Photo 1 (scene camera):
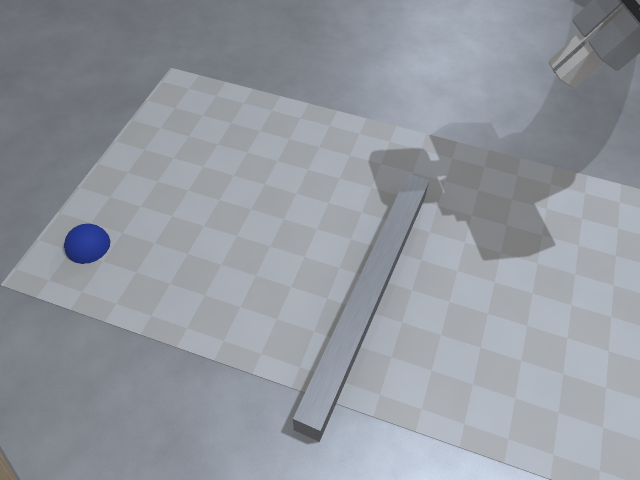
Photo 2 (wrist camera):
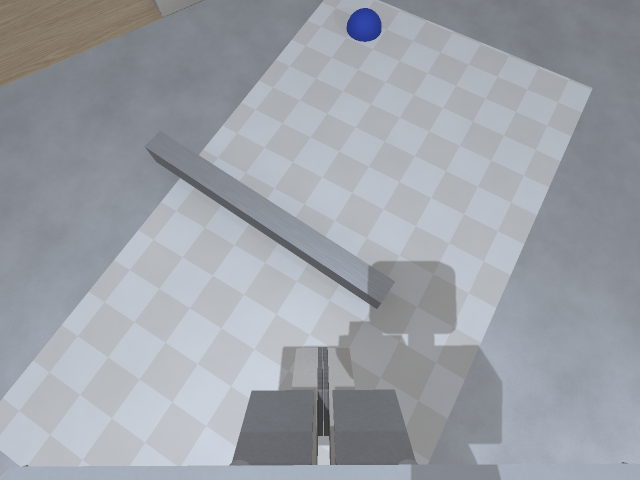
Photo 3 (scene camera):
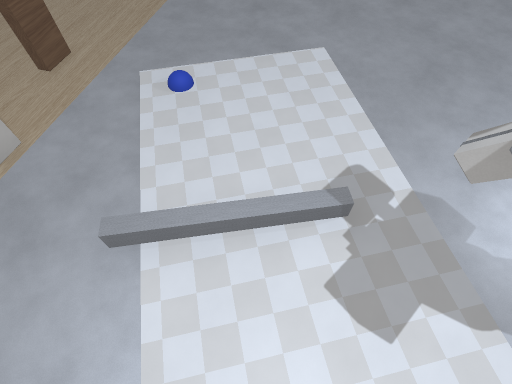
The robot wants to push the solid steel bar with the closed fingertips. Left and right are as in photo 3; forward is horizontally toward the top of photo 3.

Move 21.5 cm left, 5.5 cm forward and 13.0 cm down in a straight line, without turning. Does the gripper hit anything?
No
